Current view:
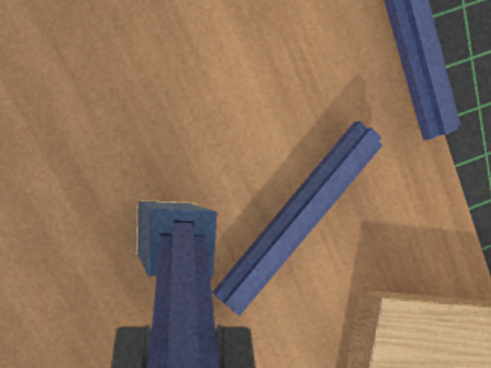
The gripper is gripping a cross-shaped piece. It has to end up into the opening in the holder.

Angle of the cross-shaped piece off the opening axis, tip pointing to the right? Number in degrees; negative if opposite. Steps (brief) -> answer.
Tip at (183, 245)
50 mm back along its center line: (183, 335)
If it were straight, that would be at (218, 273)
The difference has a component of 33.3 px to the left
At about 5.22 px/mm, that's 33.3 / 5.22 = 6.4 mm
Its rear end leans asin(6.4 / 50) = 7° that way, so its tip points to the right
Answer: 7
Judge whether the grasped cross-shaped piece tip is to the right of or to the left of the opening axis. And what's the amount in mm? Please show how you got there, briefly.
Tip at (183, 245), opening at (182, 244)
Gap along the axis ≈ 1.9 mm
Pushed straight in, it lands at (182, 244)
Its miss has a component of 0.3 px to the left
Scale that way ≈ 3.74 px/mm
Offset = 0.3 / 3.74 = 0.1 mm
Answer: Left, 0.1 mm
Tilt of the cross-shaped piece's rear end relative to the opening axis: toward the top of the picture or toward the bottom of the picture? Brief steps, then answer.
Tip at (183, 245)
50 mm back along its center line: (183, 335)
If it were straight, that would be at (218, 273)
The difference has a component of 62.5 px toward the bottom of the picture
At about 5.19 px/mm, that's 62.5 / 5.19 = 12.0 mm
Its rear end leans asin(12.0 / 50) = 14° that way, so its tip points toward the top of the picture
Answer: Down
